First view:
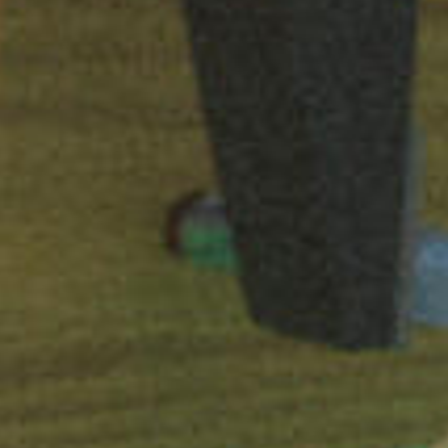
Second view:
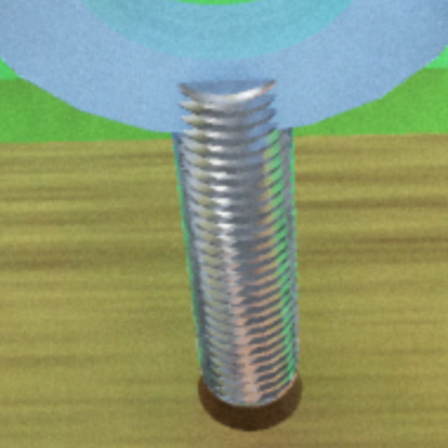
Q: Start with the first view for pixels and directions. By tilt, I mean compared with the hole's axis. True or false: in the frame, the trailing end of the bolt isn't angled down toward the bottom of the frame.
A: True

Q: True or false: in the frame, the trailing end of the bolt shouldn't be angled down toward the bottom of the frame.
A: False
